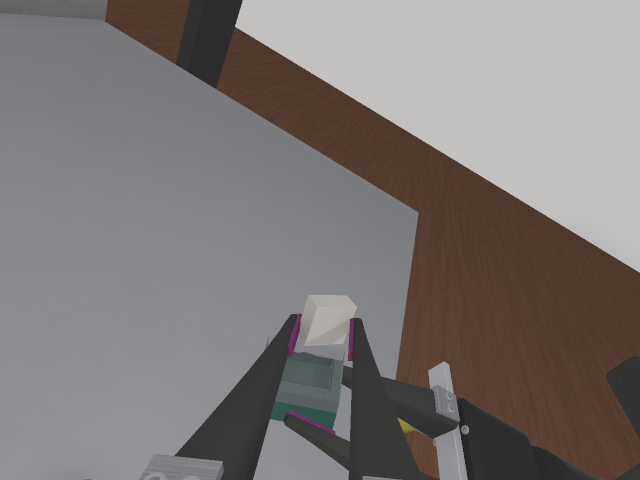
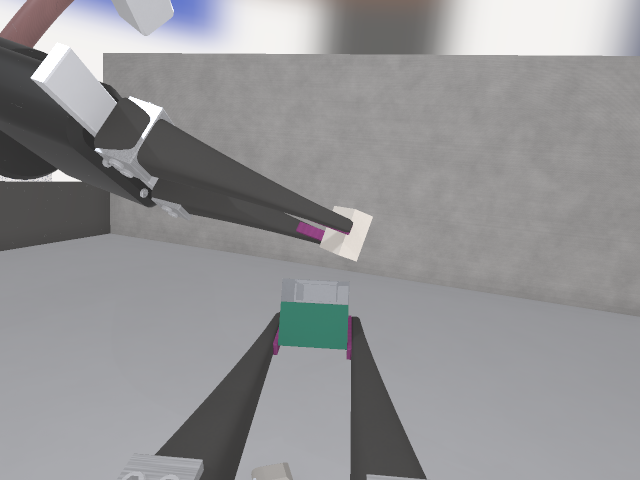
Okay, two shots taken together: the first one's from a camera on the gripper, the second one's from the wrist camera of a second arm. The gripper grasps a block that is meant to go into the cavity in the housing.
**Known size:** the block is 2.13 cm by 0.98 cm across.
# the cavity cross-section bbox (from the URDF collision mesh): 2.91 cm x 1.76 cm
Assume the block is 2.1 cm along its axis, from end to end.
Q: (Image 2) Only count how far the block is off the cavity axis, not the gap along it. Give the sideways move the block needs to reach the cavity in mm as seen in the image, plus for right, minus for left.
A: -7.9 mm
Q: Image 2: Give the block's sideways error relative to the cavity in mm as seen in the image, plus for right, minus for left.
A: +7.9 mm
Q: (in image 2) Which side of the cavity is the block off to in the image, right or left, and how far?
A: Right, 7.9 mm
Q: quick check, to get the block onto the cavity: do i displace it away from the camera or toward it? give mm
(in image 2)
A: away from the camera, 6.8 mm
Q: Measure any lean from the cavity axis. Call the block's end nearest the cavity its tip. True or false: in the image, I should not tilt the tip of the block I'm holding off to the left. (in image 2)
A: True
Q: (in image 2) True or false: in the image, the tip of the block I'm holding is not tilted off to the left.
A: False
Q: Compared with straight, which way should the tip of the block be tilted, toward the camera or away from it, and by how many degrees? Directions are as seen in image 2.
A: Toward the camera, 9.8°
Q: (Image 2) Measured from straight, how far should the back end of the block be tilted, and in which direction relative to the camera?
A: 9.8°, away from the camera
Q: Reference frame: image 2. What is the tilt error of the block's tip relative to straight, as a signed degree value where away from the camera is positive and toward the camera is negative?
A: +9.8°
